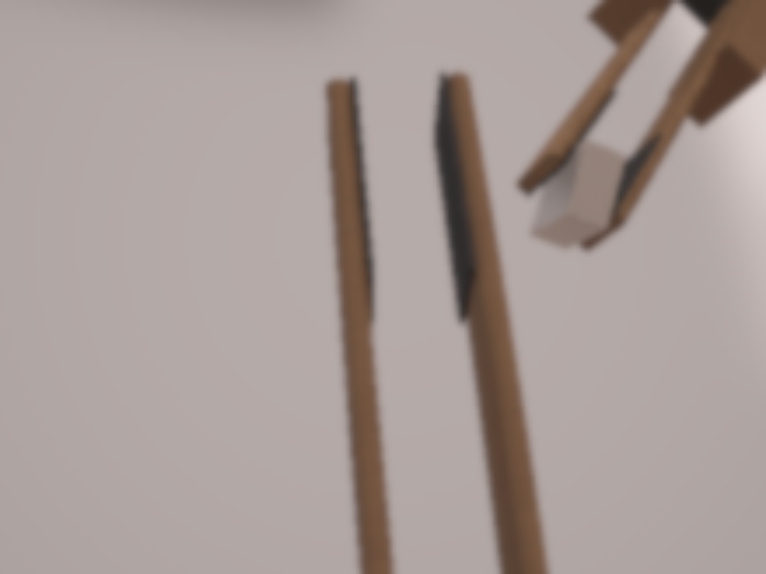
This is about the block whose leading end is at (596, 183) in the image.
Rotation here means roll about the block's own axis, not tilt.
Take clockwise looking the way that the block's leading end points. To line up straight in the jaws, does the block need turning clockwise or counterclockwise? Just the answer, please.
counterclockwise

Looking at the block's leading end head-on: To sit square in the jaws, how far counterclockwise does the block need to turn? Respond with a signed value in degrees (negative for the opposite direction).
-23
